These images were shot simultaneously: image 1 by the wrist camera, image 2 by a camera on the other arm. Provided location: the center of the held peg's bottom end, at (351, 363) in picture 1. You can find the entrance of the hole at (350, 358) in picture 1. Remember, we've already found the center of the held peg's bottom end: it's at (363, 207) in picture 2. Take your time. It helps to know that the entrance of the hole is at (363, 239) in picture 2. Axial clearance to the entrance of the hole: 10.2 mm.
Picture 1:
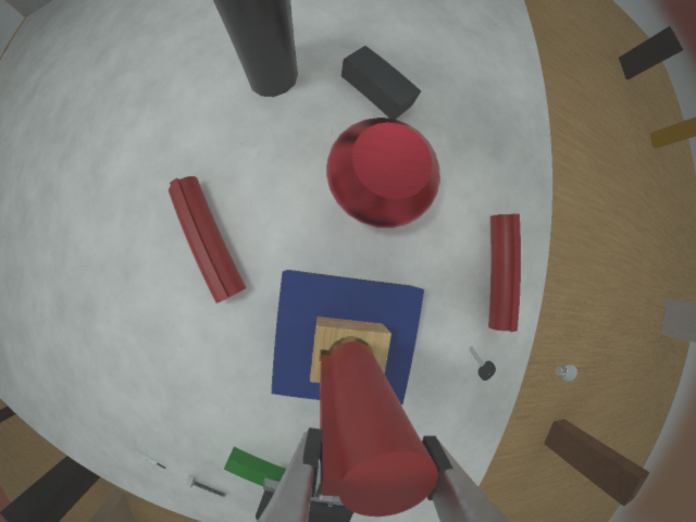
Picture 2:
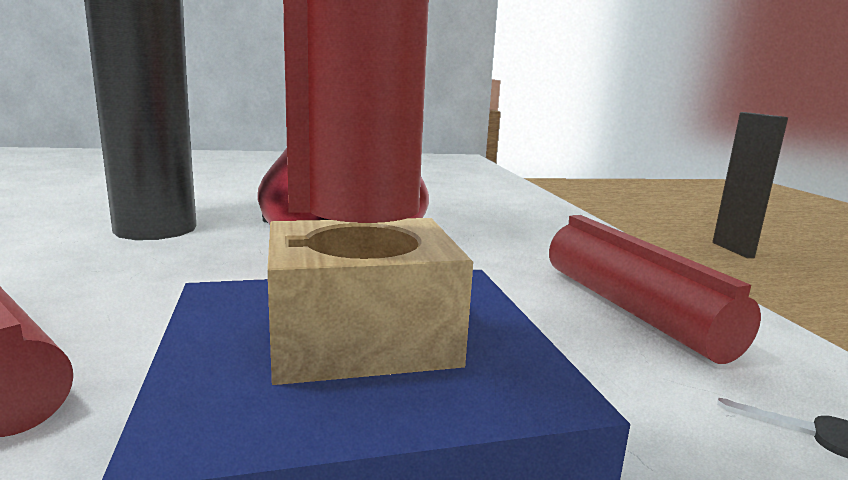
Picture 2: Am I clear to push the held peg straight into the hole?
Yes. It's lined up and straight, so push it straight in.
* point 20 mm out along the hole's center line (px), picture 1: (353, 368)
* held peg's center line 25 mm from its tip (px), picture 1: (355, 377)
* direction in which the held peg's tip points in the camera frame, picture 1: [-0.09, -0.01, 1.00]
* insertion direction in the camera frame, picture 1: [-0.09, -0.01, 1.00]
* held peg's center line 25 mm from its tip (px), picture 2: (365, 126)
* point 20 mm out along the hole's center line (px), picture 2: (364, 176)
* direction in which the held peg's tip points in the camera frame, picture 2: [-0.05, 0.96, 0.29]
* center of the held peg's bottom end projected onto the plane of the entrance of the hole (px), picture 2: (363, 239)
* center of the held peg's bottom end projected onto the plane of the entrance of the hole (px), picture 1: (350, 358)
